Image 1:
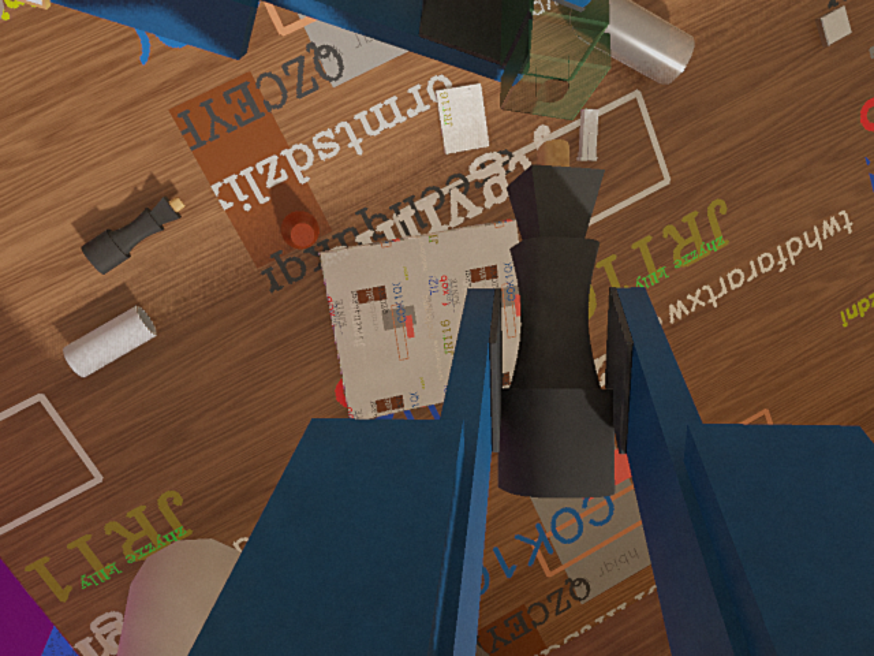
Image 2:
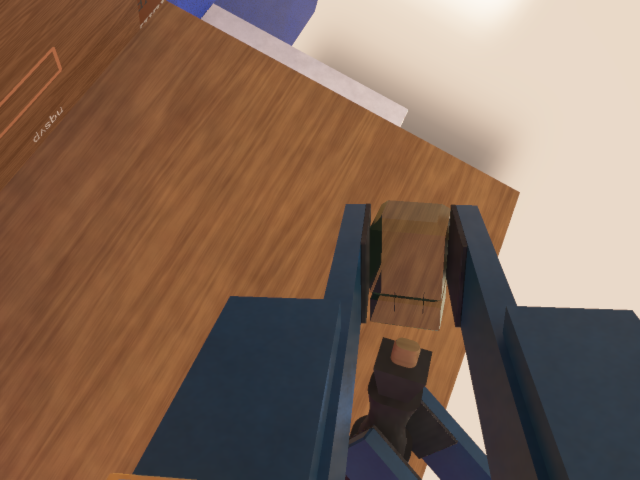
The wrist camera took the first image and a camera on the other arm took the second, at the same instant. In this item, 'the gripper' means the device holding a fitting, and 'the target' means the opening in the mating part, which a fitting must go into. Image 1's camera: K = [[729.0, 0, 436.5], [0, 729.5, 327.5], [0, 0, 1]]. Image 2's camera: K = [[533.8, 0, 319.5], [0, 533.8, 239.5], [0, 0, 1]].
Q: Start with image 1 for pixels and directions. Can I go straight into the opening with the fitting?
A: No. Swing the fitting's tail end 11° towards the camera, pivoting on its tip. Then guide it straight in.

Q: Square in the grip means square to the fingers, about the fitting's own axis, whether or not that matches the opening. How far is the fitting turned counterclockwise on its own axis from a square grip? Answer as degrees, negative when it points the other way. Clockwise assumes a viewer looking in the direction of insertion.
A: -18
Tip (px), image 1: x=553, y=145
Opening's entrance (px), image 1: x=552, y=91
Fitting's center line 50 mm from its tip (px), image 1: x=554, y=487
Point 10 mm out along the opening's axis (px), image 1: x=553, y=150
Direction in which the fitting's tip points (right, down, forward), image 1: [0.01, -1.00, 0.08]
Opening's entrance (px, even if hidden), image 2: x=408, y=310
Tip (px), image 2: x=407, y=344
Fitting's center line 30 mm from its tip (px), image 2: x=384, y=427
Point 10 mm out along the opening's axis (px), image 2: x=407, y=347
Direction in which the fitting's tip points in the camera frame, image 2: [0.10, -0.82, -0.56]
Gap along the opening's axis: 9.3 mm
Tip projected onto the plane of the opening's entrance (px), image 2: x=408, y=310
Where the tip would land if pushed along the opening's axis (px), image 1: x=552, y=90
